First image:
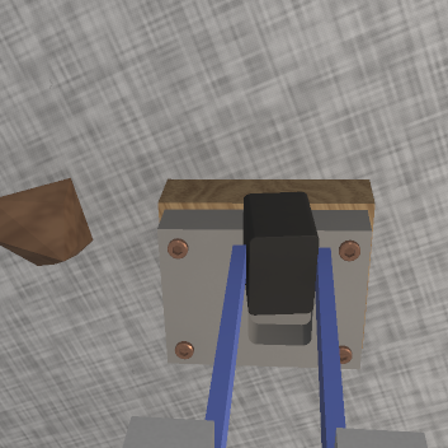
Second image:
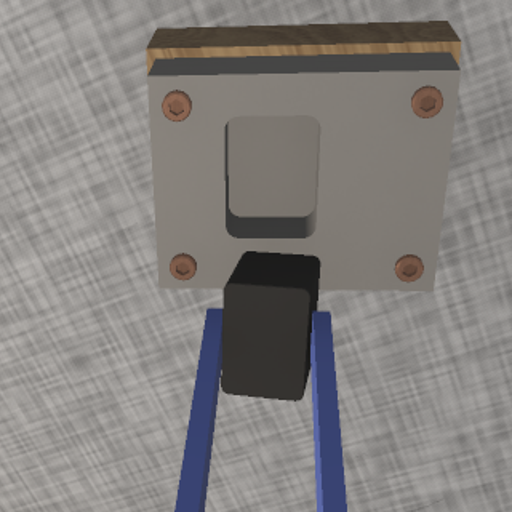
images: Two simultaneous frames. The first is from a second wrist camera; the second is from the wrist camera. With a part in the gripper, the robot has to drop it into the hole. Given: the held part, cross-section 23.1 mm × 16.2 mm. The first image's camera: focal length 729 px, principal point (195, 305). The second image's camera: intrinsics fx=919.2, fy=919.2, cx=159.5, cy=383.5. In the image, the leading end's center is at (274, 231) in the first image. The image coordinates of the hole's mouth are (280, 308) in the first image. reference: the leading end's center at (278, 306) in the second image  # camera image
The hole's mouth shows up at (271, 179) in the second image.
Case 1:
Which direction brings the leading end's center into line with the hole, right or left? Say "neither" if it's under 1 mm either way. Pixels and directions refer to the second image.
left
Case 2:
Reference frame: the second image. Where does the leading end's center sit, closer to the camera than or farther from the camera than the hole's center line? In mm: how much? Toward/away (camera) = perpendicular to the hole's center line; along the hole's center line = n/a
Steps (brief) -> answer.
The second image: leading end at (278, 306), hole at (271, 179)
The first image: leading end at (274, 231), hole at (280, 308)
Let g be the gap along the axis, d the offset away from the second image's camera, and s the offset to the right in the second image
s ≈ 2.1 mm
In the second image it looks 25.8 mm out along the axis: 0.35 g + 0.94 d - 0.01 s = 25.8
In the first image it looks -20.0 mm out along the axis: 0.52 g - 0.85 d + 0.01 s = -20.0
Solving: g = 4.0 mm, d = 26.0 mm
Answer: farther, 26.0 mm
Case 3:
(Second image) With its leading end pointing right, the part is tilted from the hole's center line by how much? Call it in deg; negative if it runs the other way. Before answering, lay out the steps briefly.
Leading end at (278, 306)
20 mm back along its center line: (264, 342)
If it were straight, that would be at (277, 355)
The difference has a component of 13.3 px left
At about 5.3 px/mm, that's 13.3 / 5.3 = 2.5 mm
Its rear end leans asin(2.5 / 20) = 7° that way, so its leading end points right
Answer: 7
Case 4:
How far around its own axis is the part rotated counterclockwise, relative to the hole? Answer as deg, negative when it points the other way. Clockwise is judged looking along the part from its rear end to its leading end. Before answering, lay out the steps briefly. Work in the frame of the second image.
Across its leading end, its midline runs from (239, 303) to (317, 309)
Matched to the hole, that would run from (239, 303) to (317, 308)
So it's rolled about 1° clockwise
Answer: -1
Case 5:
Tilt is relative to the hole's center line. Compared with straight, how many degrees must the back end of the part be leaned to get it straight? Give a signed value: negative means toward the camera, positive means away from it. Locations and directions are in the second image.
+8°
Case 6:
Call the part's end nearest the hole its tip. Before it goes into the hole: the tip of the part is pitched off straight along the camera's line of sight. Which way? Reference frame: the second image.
Away from the lens
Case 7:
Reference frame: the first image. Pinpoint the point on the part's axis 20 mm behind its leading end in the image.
(282, 276)
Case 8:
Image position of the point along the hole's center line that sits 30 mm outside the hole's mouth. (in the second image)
(268, 242)
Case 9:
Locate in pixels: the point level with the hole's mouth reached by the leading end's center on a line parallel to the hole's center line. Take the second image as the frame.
(278, 296)
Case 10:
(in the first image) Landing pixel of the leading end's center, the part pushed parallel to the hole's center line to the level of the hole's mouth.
(274, 224)
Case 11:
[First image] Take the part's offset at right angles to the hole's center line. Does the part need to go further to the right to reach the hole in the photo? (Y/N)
Y
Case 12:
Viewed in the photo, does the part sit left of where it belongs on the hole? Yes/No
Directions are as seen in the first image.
Yes
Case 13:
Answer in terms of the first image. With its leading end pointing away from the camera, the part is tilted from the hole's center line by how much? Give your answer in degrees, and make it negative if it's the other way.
-7
